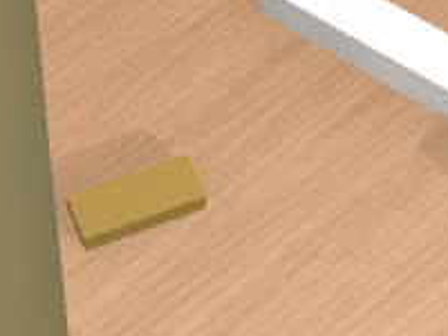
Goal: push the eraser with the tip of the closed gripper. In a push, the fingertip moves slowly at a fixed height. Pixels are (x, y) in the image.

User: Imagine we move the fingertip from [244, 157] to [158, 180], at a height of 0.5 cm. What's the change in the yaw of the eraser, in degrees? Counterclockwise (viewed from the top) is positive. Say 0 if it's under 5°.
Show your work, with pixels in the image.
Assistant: In the image, it goes mostly left.
The center of mass is at [136, 202].
The push's line passes above the center of mass.
Pushing left, above the center of mass, turns it counterclockwise.
Answer: 9
